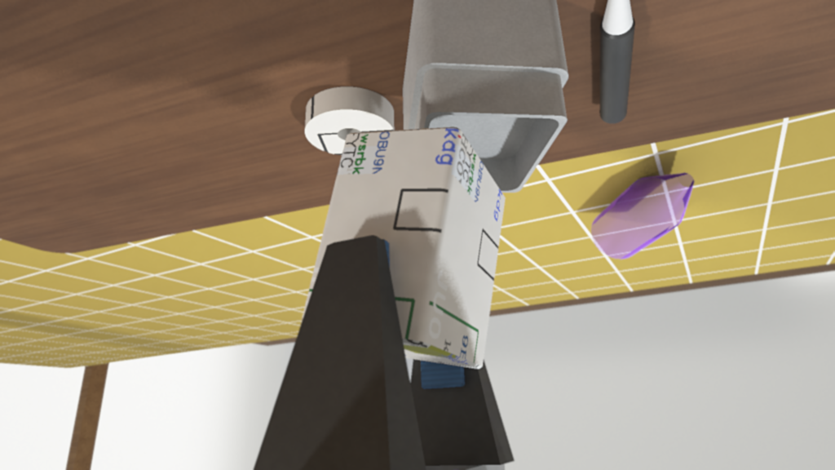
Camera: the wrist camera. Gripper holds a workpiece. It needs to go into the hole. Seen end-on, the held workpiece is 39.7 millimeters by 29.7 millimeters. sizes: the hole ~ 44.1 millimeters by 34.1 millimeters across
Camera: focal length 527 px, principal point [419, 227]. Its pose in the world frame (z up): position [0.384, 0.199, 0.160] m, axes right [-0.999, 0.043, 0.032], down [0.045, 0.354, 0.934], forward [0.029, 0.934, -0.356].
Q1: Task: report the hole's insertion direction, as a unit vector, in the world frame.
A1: [0.00, 0.00, -1.00]
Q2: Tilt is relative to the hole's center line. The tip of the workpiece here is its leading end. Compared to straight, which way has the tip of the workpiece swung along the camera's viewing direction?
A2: Toward the camera
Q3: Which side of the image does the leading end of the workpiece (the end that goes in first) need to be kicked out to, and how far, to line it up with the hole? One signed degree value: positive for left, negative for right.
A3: 12°
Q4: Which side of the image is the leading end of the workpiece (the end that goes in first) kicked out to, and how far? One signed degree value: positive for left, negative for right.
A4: -12°
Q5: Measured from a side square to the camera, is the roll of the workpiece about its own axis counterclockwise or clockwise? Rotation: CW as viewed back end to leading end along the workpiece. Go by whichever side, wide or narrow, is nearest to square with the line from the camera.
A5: Counterclockwise
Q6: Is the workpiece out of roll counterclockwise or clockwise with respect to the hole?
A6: Counterclockwise
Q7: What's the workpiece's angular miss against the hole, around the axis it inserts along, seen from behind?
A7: 30 degrees counterclockwise
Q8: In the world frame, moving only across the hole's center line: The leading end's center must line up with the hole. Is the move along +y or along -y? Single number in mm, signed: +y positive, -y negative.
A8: 14.9
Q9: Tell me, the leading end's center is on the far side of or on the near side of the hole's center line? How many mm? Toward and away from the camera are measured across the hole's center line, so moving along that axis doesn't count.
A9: Near side, 15.7 mm
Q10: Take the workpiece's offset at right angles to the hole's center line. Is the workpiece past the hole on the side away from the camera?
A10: No
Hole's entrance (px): [480, 158]
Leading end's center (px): [431, 167]
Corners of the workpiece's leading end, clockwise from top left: [347, 133], [457, 126], [504, 196], [413, 196]
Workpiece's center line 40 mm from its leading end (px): [403, 320]
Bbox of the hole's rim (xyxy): [414, 114, 563, 191]
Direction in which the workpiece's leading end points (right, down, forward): [0.17, -0.94, 0.30]
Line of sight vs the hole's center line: 62°
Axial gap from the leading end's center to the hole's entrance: 9.8 mm
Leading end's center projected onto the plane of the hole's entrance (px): [430, 134]
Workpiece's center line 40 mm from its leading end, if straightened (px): [438, 321]
